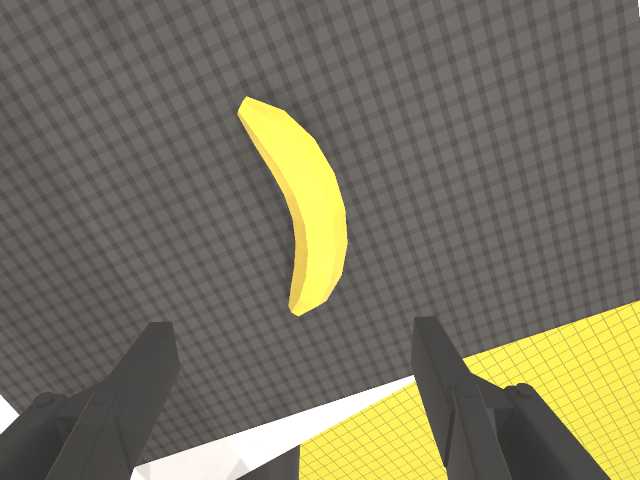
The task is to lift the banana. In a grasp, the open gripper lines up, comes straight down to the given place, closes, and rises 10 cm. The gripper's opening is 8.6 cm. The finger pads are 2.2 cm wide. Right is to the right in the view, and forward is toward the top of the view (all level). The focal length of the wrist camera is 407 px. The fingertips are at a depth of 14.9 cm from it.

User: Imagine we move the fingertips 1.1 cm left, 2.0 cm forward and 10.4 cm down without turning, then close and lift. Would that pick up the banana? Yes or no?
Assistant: Yes

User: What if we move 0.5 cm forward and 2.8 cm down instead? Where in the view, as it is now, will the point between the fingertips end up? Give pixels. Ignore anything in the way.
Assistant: [297, 293]

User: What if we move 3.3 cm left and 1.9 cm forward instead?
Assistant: [198, 299]
